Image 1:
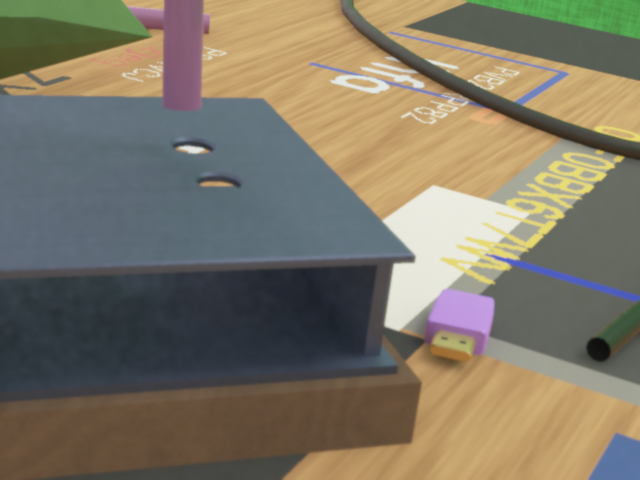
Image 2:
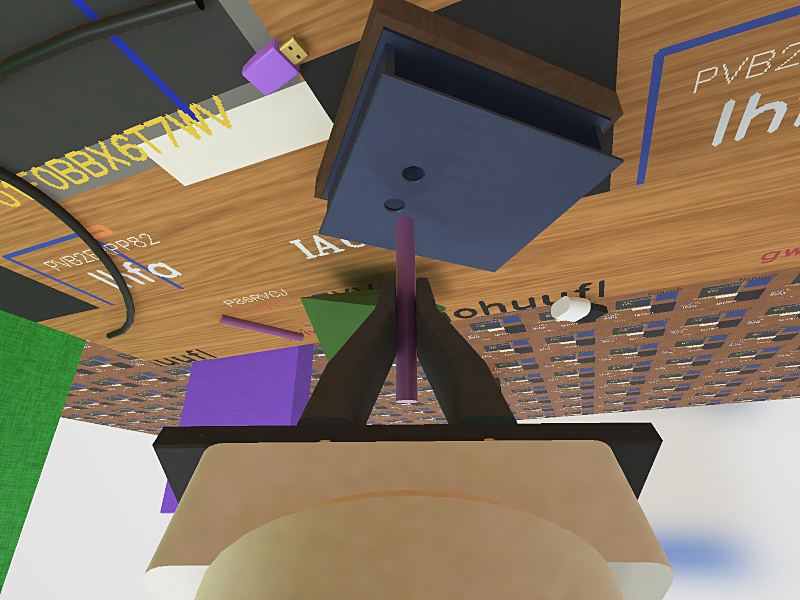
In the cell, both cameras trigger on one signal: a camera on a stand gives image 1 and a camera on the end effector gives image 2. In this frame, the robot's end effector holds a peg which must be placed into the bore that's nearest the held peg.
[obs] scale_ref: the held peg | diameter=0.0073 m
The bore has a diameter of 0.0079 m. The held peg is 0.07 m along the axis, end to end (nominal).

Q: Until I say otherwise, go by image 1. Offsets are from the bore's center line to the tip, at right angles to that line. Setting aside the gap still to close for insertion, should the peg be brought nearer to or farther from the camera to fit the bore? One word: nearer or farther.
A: farther
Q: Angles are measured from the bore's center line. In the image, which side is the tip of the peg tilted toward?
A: Right
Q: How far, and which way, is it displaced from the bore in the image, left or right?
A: 3 mm left
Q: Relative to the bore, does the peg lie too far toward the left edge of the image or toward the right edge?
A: It lies too far toward the left edge.
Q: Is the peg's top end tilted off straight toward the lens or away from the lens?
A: Away from the lens, 4.2 degrees.
